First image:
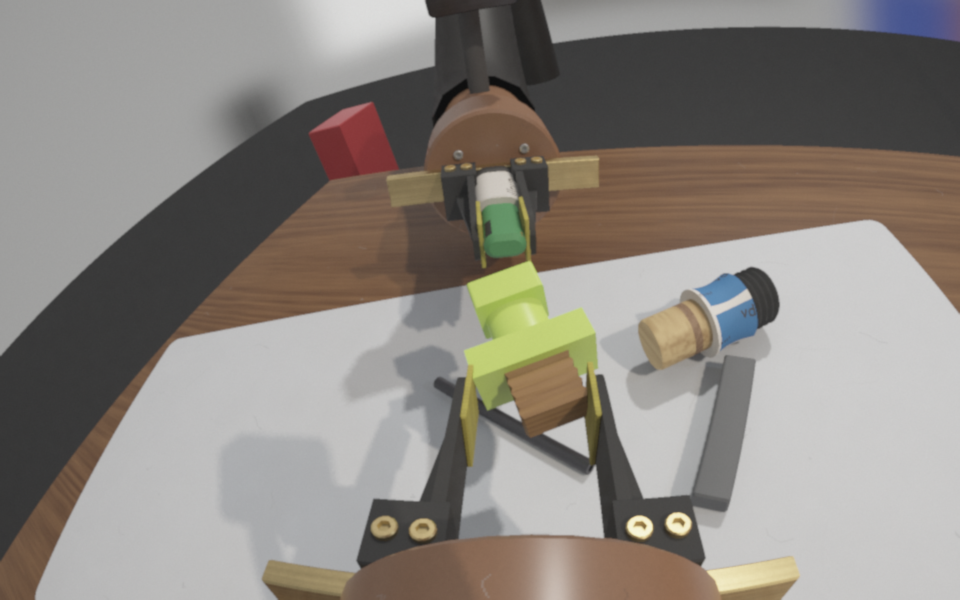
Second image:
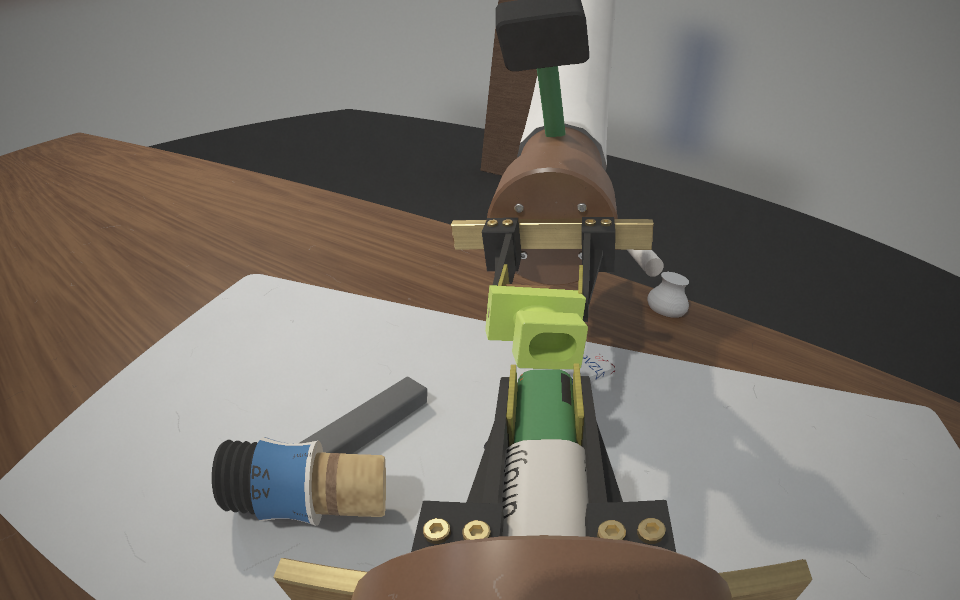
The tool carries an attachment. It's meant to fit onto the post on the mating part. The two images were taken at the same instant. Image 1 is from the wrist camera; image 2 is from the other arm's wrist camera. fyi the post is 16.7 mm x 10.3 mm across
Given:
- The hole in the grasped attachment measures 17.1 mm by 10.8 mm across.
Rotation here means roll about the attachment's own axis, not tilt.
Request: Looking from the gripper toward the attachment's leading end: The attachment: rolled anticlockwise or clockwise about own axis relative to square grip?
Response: Anticlockwise

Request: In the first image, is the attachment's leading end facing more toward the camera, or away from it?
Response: Away

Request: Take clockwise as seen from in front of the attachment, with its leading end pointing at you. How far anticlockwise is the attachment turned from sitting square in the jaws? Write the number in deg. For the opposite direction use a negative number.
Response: -8

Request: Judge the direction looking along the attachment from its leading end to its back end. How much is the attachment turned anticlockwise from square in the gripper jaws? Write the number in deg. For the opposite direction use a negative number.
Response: -8

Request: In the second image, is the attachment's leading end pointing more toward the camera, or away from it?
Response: Toward
